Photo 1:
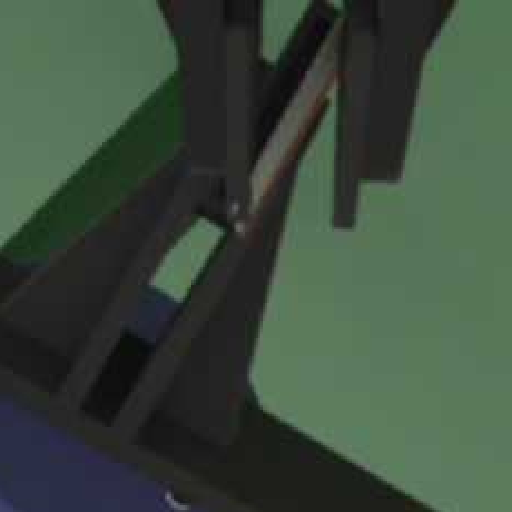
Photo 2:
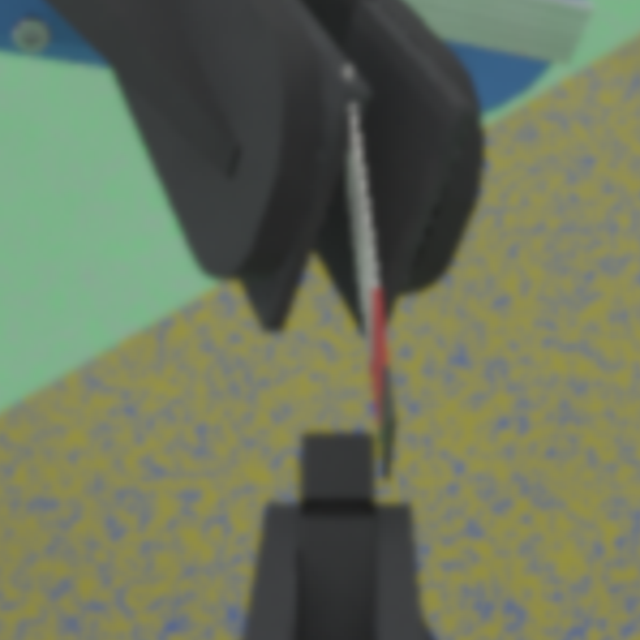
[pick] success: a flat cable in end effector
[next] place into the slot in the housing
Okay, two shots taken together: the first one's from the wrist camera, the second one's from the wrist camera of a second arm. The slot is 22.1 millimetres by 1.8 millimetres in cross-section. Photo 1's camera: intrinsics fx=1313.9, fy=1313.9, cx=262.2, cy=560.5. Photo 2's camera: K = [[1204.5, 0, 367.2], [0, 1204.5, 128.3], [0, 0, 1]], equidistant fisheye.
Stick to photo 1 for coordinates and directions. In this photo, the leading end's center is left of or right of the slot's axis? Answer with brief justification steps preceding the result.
Leading end at [288, 159], slot at [276, 109]
Gap along the axis ≈ 0.4 mm
Pushed straight in, it lands at [288, 159]
Its miss has a component of 11.6 px right
Scale that way ≈ 8.9 px/mm
Offset = 11.6 / 8.9 = 1.3 mm
Answer: right
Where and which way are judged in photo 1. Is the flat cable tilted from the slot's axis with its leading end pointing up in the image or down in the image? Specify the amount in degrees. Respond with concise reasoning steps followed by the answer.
Leading end at [288, 159]
20 mm back along its center line: [289, 126]
If it were straight, that would be at [311, 138]
The difference has a component of 12.0 px up in the image
At about 10.77 px/mm, that's 12.0 / 10.77 = 1.1 mm
Its rear end leans asin(1.1 / 20) = 3° that way, so its leading end points down in the image
Answer: down, 3°
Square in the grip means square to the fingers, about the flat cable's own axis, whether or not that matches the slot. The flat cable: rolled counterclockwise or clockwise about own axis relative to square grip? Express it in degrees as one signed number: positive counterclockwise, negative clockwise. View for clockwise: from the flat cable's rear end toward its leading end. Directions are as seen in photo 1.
-27
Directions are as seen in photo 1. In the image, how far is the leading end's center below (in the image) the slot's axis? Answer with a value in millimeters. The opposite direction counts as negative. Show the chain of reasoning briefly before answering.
Leading end at [288, 159], slot at [276, 109]
Gap along the axis ≈ 0.4 mm
Pushed straight in, it lands at [288, 159]
Its miss has a component of 49.5 px down in the image
Scale that way ≈ 9.34 px/mm
Offset = 49.5 / 9.34 = 5.3 mm
Answer: 5.3
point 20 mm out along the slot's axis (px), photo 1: [297, 81]
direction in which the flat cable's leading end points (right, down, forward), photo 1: [0.02, -0.15, 0.99]
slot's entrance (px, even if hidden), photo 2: [341, 470]
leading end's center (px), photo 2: [389, 454]
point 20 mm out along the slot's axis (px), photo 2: [343, 243]
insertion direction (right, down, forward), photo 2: [0.00, 0.87, -0.49]
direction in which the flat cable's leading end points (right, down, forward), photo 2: [0.12, 0.87, -0.48]
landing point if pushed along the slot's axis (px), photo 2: [389, 459]
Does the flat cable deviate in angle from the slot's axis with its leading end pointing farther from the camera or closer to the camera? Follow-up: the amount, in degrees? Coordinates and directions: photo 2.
0°
